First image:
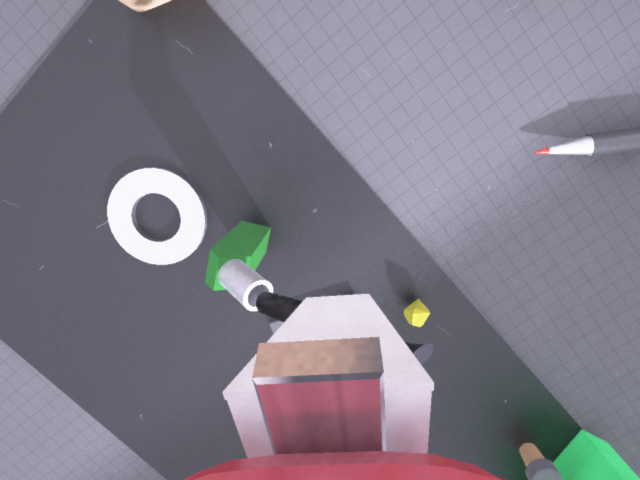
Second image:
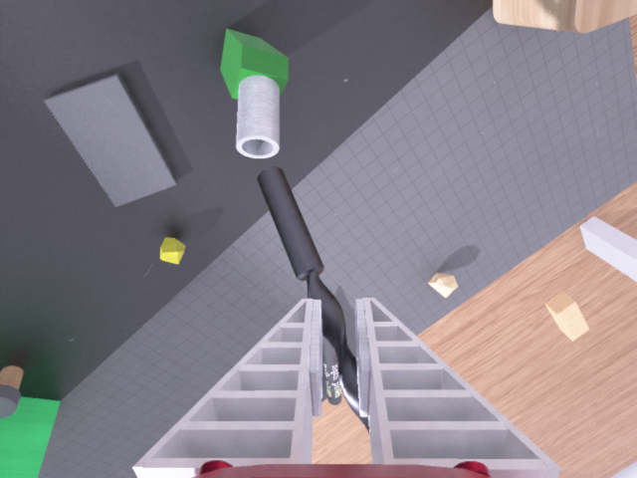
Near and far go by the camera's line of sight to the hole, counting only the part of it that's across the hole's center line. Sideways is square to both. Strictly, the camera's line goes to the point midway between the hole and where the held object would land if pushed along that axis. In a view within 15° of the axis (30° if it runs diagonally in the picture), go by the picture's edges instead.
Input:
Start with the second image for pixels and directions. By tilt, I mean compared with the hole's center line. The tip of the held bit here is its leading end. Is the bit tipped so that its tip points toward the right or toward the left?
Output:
Its tip points toward the left.
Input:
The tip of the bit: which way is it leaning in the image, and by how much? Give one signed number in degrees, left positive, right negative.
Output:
21°
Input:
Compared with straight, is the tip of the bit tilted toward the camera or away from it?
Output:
The tip is tilted 4° away from the camera.
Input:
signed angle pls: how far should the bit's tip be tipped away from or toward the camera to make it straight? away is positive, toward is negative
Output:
-4°
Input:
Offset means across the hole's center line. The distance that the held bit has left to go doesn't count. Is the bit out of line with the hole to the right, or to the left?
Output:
right
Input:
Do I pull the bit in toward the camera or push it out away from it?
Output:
Push it out away from the camera, 3.2 mm.
